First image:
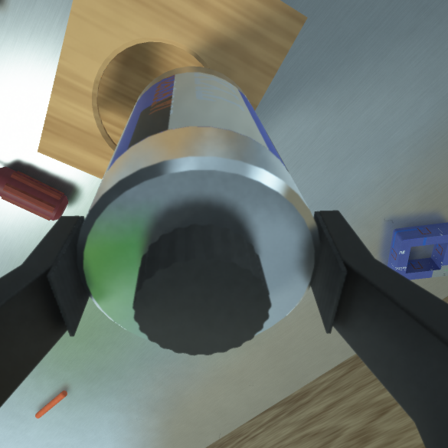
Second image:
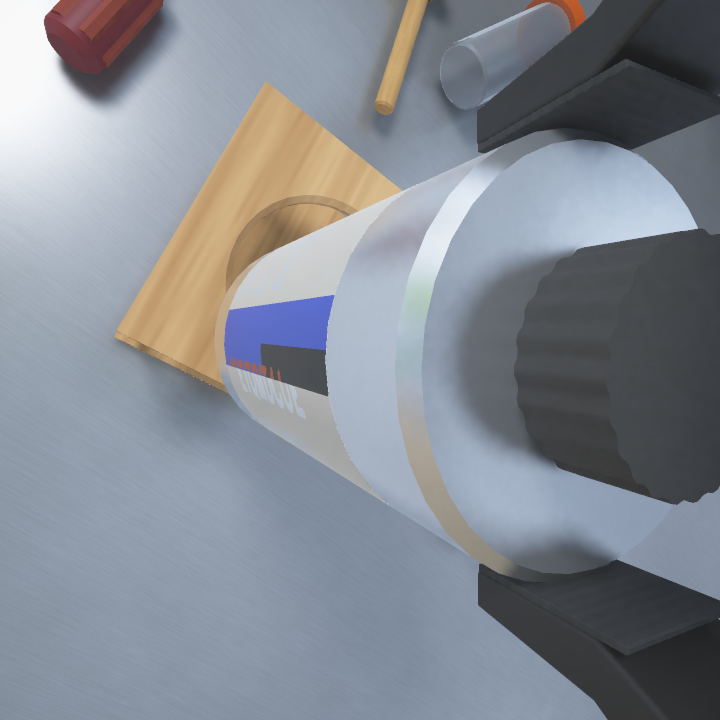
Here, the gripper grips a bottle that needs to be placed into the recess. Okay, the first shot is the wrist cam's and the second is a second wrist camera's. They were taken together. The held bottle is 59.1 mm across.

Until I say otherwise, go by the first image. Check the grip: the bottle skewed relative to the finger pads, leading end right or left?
Left
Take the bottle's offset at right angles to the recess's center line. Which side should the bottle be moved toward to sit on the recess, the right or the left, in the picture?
left
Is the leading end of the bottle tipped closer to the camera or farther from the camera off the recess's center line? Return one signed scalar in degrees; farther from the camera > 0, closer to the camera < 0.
+1.0
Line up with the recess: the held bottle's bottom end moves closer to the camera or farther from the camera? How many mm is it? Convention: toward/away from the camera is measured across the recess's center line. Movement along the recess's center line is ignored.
2 mm closer
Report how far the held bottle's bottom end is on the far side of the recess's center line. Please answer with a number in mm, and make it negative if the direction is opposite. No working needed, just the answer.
+2
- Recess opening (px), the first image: (157, 111)
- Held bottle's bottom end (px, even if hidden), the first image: (193, 132)
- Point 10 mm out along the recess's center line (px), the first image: (155, 117)
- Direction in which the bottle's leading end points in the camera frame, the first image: [-0.05, -0.57, 0.82]
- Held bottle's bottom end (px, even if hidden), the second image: (309, 341)
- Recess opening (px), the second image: (321, 291)
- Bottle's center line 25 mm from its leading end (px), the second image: (343, 343)
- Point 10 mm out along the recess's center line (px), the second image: (334, 287)
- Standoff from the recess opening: 9 mm
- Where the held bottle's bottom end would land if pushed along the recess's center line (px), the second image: (299, 342)
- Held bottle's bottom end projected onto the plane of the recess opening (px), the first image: (194, 126)
